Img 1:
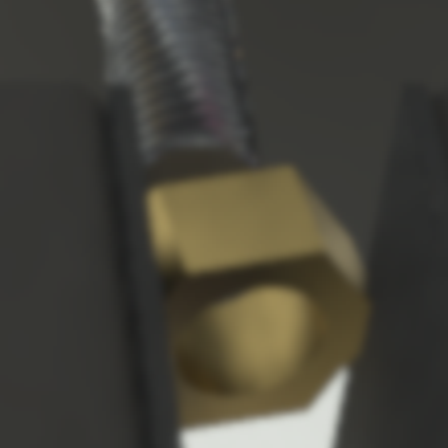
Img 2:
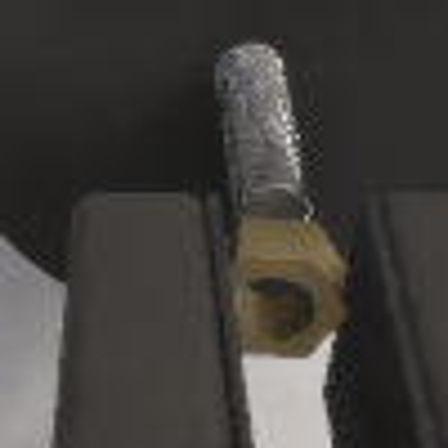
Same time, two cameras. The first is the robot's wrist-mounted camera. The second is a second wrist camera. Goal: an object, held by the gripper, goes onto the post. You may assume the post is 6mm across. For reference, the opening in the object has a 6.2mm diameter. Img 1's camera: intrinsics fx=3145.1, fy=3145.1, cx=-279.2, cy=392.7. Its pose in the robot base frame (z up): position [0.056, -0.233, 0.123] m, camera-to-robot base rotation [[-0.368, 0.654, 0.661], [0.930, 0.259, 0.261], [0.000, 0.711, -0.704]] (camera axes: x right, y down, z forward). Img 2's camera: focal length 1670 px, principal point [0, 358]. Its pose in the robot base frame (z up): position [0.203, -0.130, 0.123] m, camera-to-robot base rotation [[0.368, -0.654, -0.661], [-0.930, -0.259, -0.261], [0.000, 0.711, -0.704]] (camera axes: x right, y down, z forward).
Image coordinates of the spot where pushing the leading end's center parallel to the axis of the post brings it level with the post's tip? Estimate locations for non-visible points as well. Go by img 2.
[268, 224]
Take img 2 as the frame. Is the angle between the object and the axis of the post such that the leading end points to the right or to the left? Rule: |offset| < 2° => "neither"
right
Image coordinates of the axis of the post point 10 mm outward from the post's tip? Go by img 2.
[289, 302]
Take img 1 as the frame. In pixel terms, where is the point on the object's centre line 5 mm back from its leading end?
[248, 342]
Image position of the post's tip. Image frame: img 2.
[273, 215]
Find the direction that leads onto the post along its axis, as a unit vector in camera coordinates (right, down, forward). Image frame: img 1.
[0.00, -0.71, 0.70]
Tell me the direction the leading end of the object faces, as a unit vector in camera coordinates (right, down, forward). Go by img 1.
[-0.16, -0.73, 0.67]
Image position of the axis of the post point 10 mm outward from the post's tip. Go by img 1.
[220, 358]
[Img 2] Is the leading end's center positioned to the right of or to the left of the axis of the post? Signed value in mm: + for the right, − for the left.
-1
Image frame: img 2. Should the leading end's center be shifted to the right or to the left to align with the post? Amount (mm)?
1 mm right
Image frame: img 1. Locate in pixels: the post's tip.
[194, 193]
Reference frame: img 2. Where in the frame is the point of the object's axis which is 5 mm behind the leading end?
[273, 308]
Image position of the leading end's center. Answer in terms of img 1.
[216, 255]
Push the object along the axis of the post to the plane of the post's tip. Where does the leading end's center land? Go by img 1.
[203, 176]
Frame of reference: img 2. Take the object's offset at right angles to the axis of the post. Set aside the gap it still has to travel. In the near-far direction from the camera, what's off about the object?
It's too far from the camera.
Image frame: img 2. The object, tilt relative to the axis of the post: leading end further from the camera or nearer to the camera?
further
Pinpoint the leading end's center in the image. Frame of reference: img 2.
[276, 266]
